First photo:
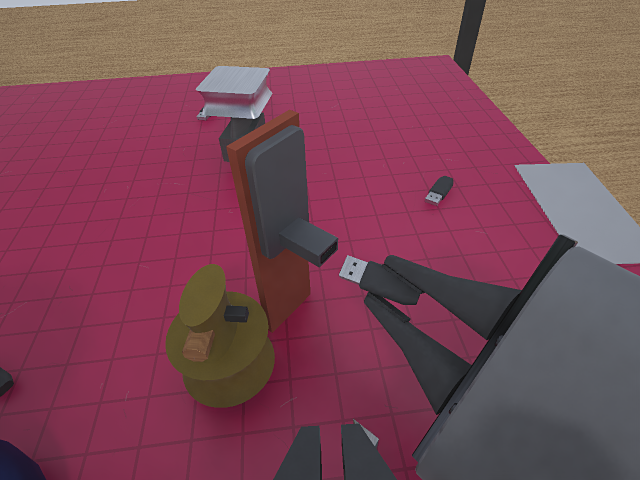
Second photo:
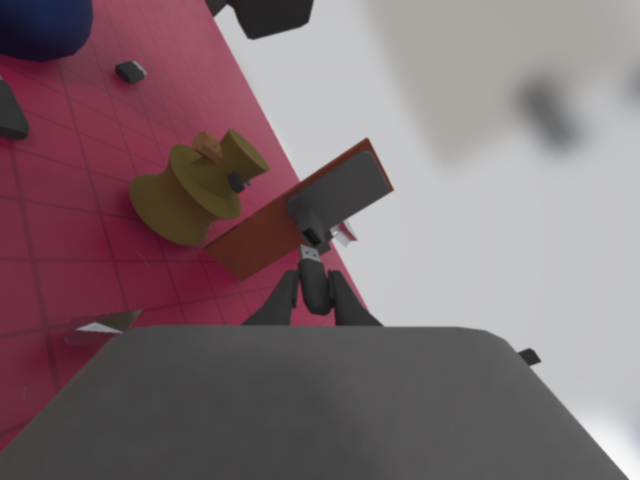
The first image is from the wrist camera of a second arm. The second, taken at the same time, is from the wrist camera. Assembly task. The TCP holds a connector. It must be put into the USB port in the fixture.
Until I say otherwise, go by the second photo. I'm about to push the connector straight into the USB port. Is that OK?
Not yet. Swing the connector's back end 4.8° left and 10.4° to the near side, pivoting on its tip. Roll it 24.4° clockwise, as seen from its back end. Move the connector 4 mm right and 2 mm to the near side. Then slide it straight in.
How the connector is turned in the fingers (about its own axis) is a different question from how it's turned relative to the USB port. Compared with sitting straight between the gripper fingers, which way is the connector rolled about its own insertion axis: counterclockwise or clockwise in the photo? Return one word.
clockwise
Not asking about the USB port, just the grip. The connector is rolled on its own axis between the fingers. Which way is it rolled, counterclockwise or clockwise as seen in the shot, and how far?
Clockwise, 32.6°
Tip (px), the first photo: [343, 266]
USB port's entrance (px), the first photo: [328, 252]
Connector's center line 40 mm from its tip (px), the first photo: [417, 293]
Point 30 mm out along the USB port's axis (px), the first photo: [376, 279]
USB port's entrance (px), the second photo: [312, 237]
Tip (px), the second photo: [307, 249]
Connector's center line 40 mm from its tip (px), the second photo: [320, 309]
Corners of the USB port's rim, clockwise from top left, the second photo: [303, 232], [309, 228], [320, 242], [314, 246]
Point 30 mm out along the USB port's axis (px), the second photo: [315, 268]
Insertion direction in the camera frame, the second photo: [-0.09, -0.54, 0.83]
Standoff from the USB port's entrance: 10 mm
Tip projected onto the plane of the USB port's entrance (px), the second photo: [306, 240]
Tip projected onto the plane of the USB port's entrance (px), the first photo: [328, 257]
